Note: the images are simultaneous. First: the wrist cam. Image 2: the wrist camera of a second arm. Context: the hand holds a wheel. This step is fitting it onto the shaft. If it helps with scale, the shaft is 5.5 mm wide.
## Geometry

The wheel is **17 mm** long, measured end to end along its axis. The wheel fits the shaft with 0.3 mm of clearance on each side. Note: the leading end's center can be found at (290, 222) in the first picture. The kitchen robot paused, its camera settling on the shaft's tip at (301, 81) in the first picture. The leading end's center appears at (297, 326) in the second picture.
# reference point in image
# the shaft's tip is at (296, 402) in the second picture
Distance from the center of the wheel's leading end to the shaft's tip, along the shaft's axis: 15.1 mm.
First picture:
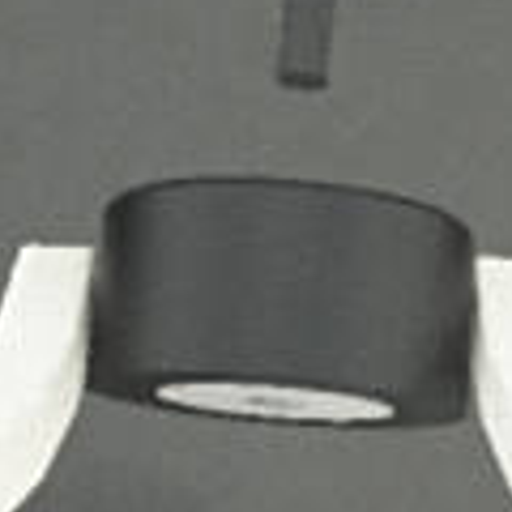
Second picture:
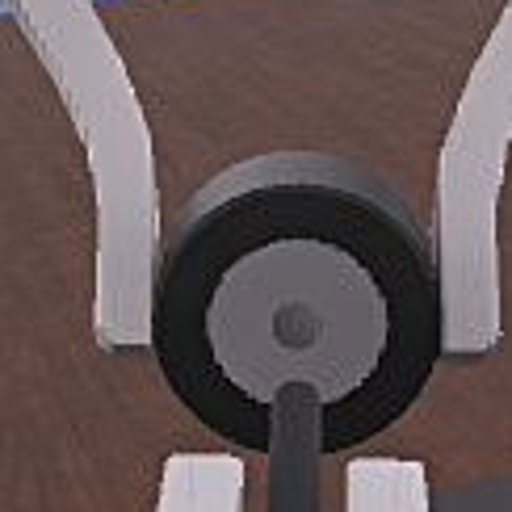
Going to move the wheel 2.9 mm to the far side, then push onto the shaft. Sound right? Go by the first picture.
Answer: Not yet. Swing the wheel's rear end 3° to the near side, pivoting on its leading end. Then make that move, and slide it straight on.
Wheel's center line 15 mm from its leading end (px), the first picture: (276, 385)
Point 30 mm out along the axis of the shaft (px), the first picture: (273, 388)
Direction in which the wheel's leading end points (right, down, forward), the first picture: [0.08, -0.94, 0.32]
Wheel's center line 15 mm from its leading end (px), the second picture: (297, 285)
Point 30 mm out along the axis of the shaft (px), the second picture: (299, 301)
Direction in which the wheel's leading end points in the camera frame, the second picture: [0.01, 0.30, -0.95]
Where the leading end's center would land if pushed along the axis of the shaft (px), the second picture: (295, 378)
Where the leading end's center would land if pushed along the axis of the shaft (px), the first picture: (304, 71)
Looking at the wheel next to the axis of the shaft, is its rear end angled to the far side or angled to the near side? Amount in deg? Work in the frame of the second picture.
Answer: Far side, 3°
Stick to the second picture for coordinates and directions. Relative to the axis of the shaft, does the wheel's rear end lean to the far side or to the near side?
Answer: Far side
